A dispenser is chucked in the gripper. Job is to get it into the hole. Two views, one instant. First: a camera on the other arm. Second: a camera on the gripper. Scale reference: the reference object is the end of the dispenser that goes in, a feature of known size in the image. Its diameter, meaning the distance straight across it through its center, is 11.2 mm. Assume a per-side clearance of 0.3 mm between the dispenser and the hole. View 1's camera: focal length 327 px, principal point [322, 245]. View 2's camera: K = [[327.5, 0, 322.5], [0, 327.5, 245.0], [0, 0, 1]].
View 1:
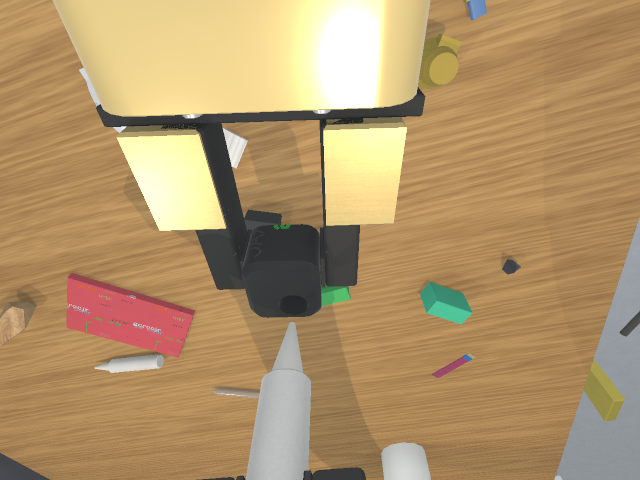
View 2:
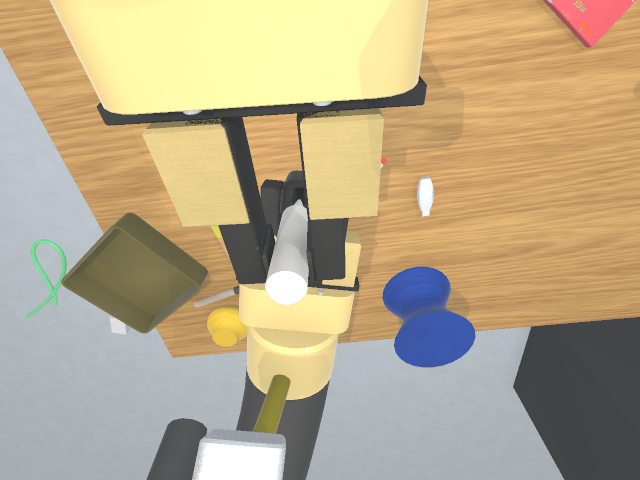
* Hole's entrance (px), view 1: [293, 305]
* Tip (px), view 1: [292, 323]
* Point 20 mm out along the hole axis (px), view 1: [290, 351]
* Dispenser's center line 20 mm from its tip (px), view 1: [287, 373]
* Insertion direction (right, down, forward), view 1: [-0.01, -0.64, 0.76]
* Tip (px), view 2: [299, 201]
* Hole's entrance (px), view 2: [300, 196]
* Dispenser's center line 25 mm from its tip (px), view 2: [296, 220]
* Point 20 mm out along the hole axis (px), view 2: [297, 208]
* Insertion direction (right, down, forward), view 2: [0.00, -0.46, 0.89]
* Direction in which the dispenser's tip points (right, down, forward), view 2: [0.00, -0.51, 0.86]
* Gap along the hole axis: 8.6 mm
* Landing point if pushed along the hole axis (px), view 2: [300, 196]
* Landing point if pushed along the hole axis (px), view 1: [293, 305]
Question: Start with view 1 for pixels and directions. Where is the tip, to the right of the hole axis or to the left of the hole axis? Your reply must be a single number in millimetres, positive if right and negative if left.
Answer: 0.0
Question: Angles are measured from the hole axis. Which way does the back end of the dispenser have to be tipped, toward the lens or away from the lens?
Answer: Away from the lens
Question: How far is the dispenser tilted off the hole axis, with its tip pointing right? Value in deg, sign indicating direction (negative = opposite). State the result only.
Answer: 1.0
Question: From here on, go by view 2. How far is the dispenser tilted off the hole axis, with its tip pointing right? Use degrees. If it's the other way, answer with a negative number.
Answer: -0.8
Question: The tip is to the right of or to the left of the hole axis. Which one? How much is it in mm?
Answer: 0.0 mm
